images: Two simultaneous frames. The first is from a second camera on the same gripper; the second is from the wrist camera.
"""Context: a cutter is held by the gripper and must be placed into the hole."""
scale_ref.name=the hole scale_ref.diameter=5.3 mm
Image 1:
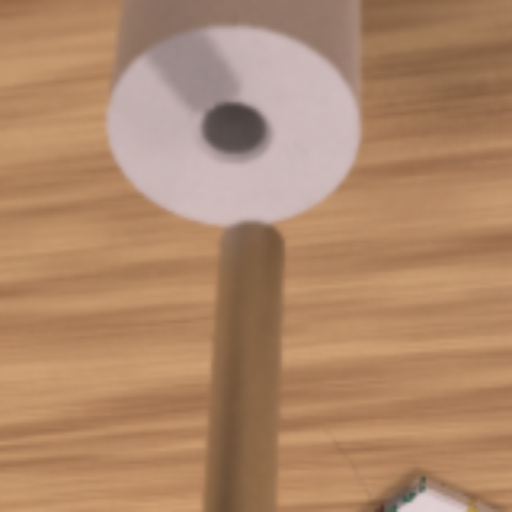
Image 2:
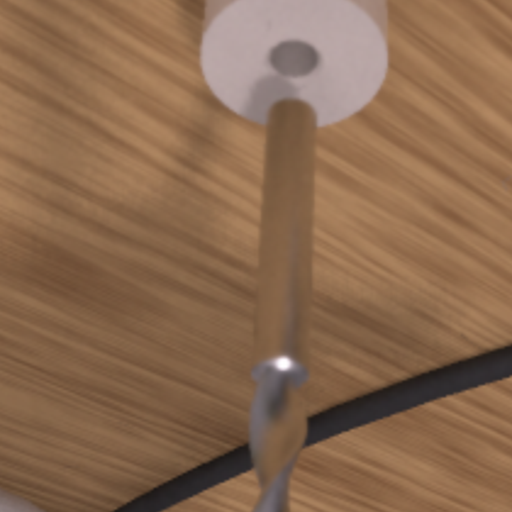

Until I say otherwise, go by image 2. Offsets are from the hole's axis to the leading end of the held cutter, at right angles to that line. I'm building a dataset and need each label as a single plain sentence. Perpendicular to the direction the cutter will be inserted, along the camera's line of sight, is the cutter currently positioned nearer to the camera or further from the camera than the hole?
It is positioned nearer to the camera.

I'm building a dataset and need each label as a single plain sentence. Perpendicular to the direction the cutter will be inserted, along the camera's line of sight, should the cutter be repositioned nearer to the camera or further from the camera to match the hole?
It should be repositioned further from the camera.
